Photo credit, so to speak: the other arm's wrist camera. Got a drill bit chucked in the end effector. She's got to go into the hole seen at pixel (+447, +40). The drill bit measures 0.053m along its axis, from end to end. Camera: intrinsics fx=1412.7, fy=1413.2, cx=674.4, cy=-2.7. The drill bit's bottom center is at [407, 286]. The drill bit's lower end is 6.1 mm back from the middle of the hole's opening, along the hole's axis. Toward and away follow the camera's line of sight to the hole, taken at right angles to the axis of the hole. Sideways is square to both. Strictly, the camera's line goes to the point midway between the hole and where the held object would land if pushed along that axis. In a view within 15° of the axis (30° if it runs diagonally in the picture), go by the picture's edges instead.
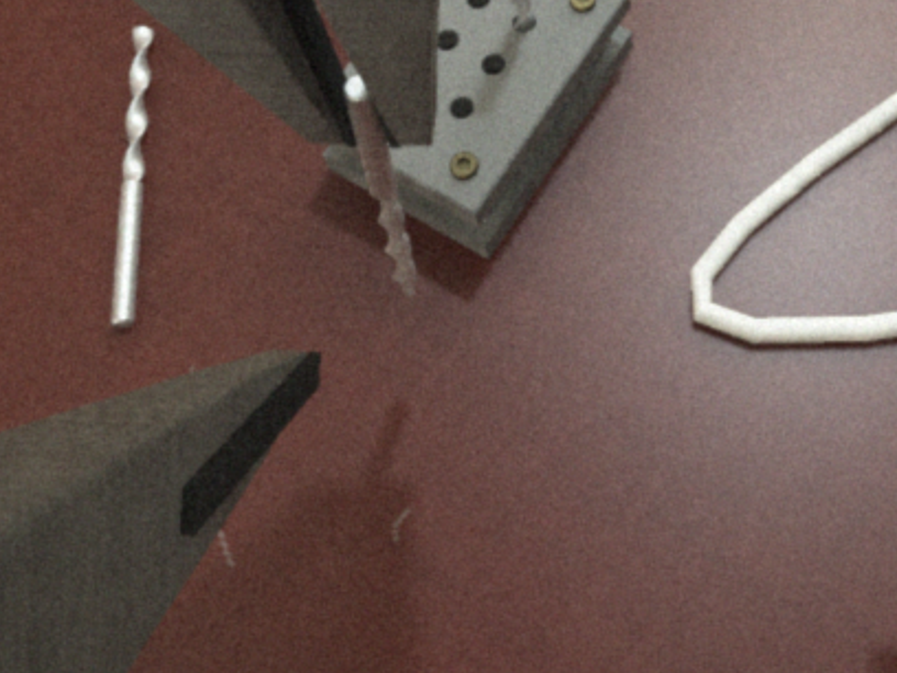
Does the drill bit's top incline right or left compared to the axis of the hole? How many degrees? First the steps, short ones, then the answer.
Bottom at [407, 286]
50 mm back along its center line: [362, 100]
If it were straight, that would be at [332, 127]
The difference has a component of 36.3 px right
At about 9.4 px/mm, that's 36.3 / 9.4 = 3.9 mm
Its top leans asin(3.9 / 50) = 4° that way, so its bottom points left
So: Right, 4°

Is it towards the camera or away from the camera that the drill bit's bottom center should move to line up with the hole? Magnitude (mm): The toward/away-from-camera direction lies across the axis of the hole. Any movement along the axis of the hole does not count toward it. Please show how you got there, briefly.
Bottom at [407, 286], hole at [447, 40]
Gap along the axis ≈ 6.1 mm
Pushed straight in, it lands at [414, 301]
Its miss has a component of 233.4 px towards the camera
Scale that way ≈ 5.96 px/mm
Offset = 233.4 / 5.96 = 39.2 mm
So: Away, 39.2 mm

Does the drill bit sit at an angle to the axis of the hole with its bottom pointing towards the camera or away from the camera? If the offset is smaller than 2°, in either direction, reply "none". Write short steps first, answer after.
If it were straight, the drill bit would be seen about 22° from end-on
It's seen about 25° from end-on
Its top leans 25 - 22 = 3° away from the camera, so its bottom points towards the camera
So: Towards

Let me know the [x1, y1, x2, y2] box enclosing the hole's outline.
[435, 29, 459, 50]

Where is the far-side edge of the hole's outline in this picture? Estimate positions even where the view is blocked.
[443, 30]

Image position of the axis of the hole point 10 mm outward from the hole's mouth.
[438, 7]

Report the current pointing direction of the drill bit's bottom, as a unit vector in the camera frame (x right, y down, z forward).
[-0.05, 0.58, 0.82]

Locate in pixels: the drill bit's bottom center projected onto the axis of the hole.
[441, 20]
